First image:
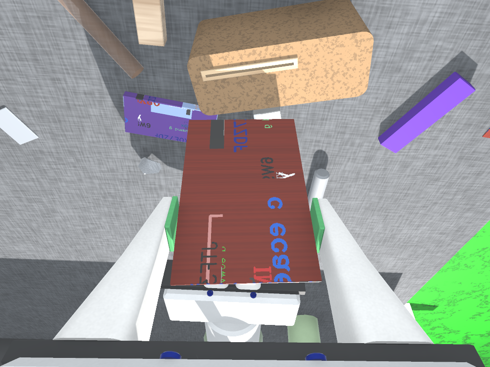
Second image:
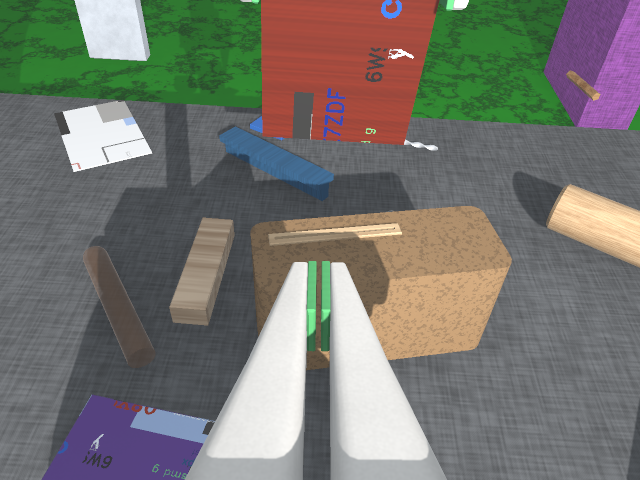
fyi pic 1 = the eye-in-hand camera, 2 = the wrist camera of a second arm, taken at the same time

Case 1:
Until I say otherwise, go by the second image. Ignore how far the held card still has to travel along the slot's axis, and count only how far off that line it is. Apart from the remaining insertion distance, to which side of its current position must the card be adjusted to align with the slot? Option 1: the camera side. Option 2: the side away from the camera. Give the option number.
2

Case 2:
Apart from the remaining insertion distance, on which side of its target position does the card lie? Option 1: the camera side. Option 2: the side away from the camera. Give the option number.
1

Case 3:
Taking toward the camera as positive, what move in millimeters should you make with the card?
-2.2 mm

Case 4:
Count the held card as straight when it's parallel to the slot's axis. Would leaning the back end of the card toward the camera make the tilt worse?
Yes

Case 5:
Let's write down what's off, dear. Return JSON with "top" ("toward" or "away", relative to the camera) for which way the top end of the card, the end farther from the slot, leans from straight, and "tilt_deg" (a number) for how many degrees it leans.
{"top": "toward", "tilt_deg": 6}

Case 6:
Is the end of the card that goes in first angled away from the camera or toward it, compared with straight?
away

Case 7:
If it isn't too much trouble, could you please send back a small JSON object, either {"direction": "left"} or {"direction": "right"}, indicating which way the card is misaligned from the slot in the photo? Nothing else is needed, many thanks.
{"direction": "left"}

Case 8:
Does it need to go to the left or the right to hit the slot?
right

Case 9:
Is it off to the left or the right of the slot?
left

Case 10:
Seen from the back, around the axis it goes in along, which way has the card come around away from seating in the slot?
Clockwise

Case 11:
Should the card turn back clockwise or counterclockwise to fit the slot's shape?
counterclockwise

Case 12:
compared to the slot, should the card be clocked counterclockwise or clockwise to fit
counterclockwise

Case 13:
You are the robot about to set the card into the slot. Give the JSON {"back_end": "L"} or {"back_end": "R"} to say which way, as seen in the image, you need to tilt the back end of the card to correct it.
{"back_end": "L"}

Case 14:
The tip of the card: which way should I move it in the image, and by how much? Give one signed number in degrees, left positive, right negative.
-2°
